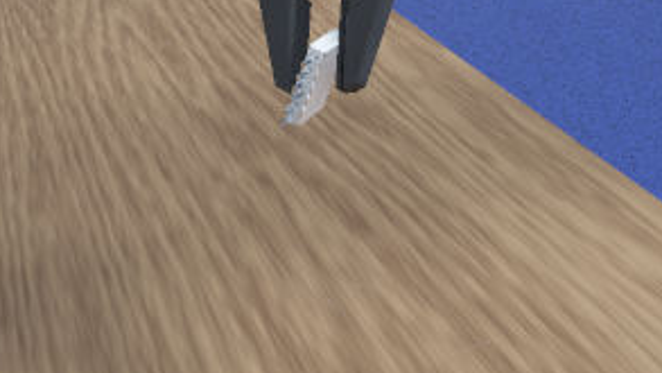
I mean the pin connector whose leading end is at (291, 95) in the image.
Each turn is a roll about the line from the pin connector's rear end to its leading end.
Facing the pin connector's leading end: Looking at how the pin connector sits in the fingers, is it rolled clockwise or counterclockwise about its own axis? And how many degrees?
Clockwise, 29.0 degrees
